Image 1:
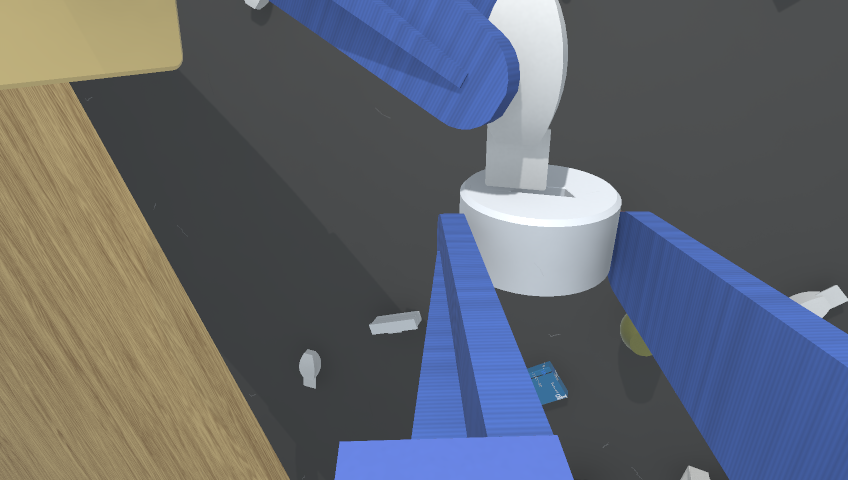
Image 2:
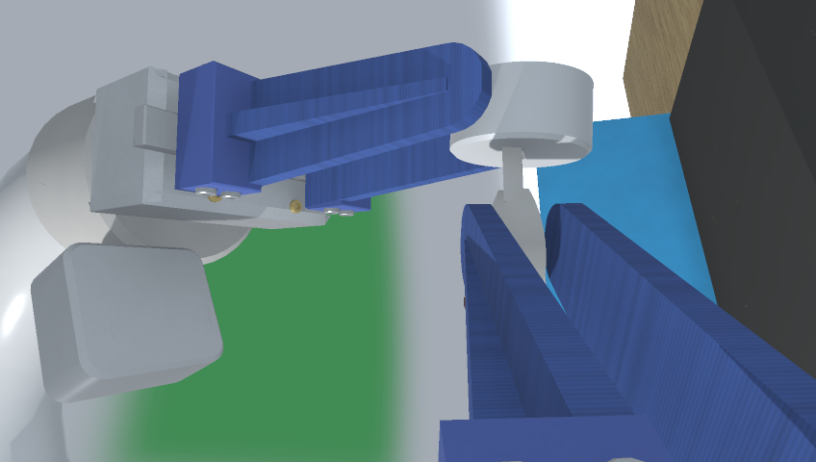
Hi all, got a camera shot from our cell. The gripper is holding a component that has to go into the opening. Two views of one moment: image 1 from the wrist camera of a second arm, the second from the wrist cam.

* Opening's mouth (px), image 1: [543, 190]
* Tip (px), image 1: [516, 185]
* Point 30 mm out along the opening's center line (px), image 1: [559, 34]
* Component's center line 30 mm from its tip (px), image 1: [526, 30]
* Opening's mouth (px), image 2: [514, 155]
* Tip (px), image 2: [512, 152]
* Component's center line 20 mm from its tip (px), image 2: [515, 239]
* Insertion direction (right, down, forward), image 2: [0.05, -1.00, 0.07]
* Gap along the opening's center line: 0.5 mm
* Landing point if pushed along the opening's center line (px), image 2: [512, 150]
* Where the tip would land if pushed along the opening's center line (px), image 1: [516, 187]
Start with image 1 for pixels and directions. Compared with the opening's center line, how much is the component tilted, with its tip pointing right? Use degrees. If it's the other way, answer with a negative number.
0.9
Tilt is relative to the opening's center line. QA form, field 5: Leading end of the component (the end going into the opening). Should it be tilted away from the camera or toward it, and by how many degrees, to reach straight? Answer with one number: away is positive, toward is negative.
4.1°
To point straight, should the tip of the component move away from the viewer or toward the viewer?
away
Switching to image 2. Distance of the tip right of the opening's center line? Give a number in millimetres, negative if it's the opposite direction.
-0.6
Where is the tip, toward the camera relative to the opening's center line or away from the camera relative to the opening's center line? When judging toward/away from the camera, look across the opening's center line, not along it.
Toward
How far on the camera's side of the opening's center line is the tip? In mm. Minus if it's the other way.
5.5
